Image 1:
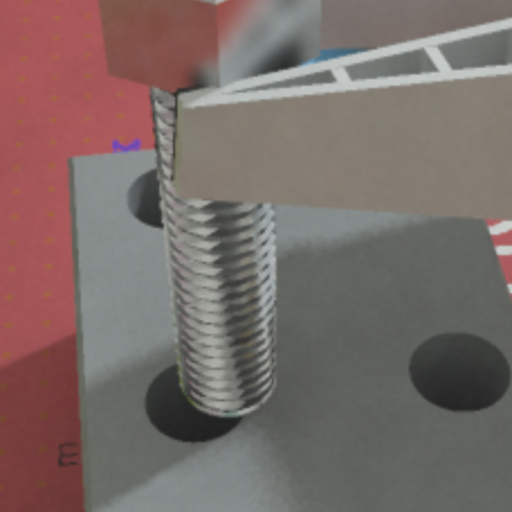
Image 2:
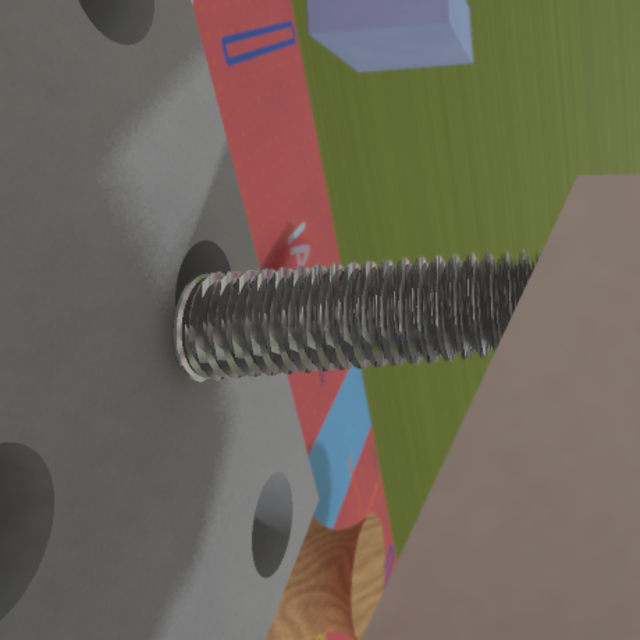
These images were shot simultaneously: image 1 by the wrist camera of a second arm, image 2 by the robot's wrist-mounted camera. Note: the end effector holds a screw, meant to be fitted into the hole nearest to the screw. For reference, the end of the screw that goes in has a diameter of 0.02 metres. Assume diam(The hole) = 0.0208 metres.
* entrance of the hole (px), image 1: [196, 400]
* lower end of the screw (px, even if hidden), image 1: [228, 381]
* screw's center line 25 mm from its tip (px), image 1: [223, 298]
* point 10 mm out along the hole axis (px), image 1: [193, 369]
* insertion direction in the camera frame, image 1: [0.00, 0.63, 0.78]
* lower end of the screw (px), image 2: [200, 326]
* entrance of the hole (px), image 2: [206, 294]
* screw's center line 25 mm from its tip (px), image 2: [335, 316]
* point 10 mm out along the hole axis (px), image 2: [258, 289]
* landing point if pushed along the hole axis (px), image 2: [193, 326]
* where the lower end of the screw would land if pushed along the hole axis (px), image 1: [228, 385]

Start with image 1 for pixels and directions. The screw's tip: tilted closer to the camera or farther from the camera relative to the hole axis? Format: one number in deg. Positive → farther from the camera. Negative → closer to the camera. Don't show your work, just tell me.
0

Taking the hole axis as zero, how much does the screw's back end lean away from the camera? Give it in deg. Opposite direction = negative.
0

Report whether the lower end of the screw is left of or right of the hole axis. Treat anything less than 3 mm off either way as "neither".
right

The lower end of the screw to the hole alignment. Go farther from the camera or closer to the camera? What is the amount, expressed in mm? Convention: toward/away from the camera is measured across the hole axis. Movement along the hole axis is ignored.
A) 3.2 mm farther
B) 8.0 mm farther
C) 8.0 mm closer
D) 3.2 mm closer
D

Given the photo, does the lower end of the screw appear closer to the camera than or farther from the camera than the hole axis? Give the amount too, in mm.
3.2 mm farther
